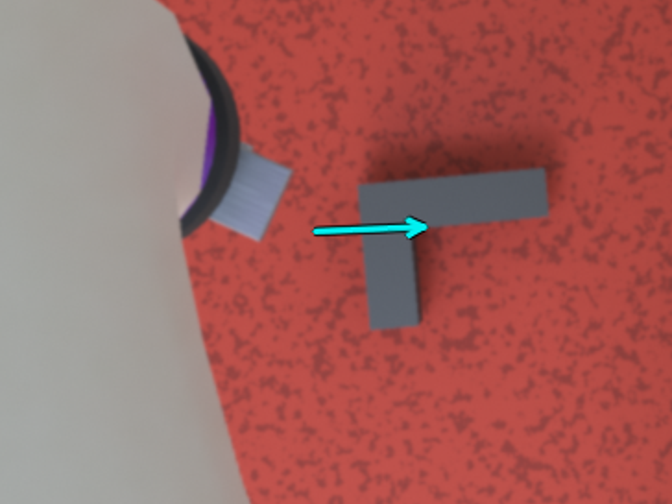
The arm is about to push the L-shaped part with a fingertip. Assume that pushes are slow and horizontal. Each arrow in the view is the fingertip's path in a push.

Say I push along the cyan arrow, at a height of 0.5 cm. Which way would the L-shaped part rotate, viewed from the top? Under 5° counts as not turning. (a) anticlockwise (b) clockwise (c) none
c
